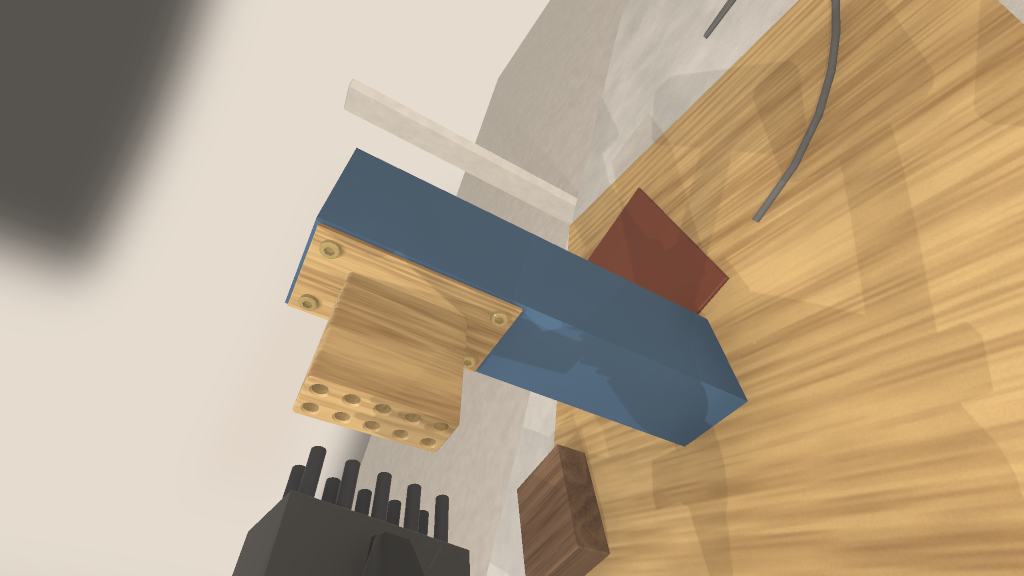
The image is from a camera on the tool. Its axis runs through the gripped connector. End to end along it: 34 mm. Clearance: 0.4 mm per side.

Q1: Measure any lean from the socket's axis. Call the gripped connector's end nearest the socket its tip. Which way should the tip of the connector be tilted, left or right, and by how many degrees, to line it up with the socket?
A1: Right, 2 degrees
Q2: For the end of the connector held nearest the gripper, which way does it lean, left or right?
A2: right
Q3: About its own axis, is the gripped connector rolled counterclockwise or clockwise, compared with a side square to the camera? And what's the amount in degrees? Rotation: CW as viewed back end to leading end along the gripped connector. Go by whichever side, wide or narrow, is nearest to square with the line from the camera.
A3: clockwise, 27°
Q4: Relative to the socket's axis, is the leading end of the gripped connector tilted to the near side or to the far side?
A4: far side
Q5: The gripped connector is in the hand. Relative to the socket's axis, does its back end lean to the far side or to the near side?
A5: near side
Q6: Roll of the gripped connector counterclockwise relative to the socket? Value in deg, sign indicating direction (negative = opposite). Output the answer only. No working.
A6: -12
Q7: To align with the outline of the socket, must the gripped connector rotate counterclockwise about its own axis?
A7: yes
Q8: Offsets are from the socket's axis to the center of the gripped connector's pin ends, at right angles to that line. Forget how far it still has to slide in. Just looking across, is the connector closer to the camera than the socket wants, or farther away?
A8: closer
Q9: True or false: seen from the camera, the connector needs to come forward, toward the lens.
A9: False
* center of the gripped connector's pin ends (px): (374, 484)
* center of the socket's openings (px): (377, 418)
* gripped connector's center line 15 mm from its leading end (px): (363, 552)
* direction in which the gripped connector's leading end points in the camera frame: [-0.08, -0.59, 0.81]
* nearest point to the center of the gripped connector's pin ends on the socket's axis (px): (361, 486)
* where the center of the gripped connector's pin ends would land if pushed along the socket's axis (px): (389, 416)
